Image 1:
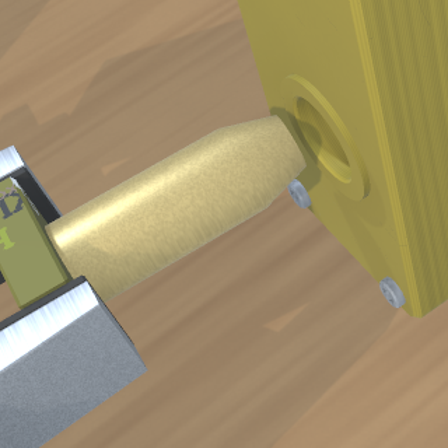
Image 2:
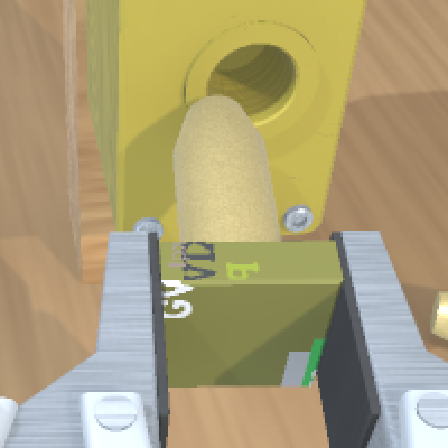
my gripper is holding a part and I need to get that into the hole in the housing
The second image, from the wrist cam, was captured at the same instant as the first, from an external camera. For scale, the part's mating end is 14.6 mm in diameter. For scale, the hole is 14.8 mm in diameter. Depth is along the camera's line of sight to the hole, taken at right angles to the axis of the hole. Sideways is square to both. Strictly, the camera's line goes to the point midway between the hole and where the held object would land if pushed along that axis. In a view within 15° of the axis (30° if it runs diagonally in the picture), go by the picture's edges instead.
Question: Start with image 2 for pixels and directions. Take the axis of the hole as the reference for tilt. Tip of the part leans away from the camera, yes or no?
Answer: No
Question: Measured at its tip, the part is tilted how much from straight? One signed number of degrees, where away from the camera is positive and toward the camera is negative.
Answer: -2.3°
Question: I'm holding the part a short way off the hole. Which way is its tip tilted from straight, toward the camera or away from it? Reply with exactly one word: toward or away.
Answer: toward
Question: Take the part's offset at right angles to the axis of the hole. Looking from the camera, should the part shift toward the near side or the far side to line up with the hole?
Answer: Near side
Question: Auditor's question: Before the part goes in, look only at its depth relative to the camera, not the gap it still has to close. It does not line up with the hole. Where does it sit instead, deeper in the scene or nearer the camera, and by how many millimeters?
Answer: Deeper in the scene, 1 mm
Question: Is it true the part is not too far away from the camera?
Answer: No
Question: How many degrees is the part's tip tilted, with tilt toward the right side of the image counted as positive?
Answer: 8.2°
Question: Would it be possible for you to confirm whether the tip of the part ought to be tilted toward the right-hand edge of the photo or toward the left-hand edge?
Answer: It ought to be tilted toward the left-hand edge.
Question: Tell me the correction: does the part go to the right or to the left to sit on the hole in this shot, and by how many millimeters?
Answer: To the right, 8 millimeters
